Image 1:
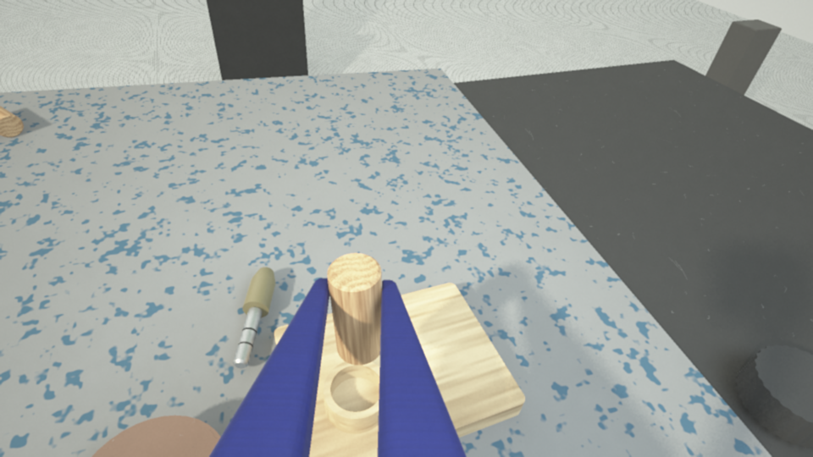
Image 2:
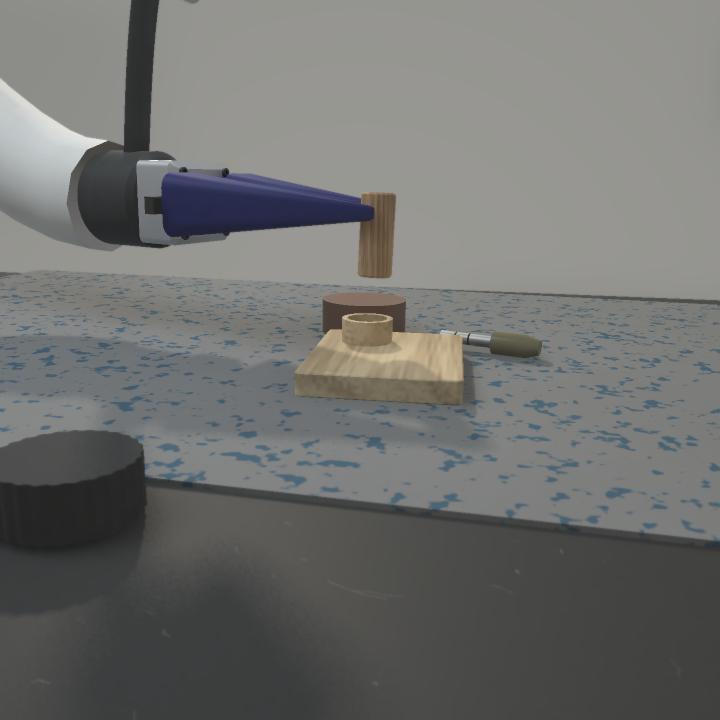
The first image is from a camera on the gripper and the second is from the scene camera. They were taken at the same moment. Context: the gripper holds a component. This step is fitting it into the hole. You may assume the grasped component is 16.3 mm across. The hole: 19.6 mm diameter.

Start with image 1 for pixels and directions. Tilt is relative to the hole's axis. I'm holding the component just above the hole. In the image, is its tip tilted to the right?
Yes
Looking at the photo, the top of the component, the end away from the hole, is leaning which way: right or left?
left
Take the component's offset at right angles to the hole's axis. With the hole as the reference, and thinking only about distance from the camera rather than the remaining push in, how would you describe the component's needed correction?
Closer to the camera
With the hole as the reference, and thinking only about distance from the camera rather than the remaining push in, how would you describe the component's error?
Further from the camera than the target
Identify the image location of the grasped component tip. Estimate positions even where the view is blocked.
(360, 346)
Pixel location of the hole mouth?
(356, 387)
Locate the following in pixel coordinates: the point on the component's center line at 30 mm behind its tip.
(355, 290)
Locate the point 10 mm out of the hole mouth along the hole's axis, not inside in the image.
(356, 372)
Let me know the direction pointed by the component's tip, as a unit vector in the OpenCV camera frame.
[-0.02, 0.76, 0.65]
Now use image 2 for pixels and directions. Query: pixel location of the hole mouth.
(367, 317)
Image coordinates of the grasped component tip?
(374, 276)
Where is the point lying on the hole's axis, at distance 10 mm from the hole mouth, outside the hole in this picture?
(367, 297)
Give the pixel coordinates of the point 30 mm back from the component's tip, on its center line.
(377, 212)
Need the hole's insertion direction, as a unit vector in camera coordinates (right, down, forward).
[-0.02, 0.97, 0.24]
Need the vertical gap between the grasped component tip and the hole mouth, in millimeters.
20.6 mm
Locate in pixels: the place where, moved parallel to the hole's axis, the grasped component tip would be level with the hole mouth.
(373, 319)
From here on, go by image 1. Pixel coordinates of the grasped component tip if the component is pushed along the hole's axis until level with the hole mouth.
(359, 378)
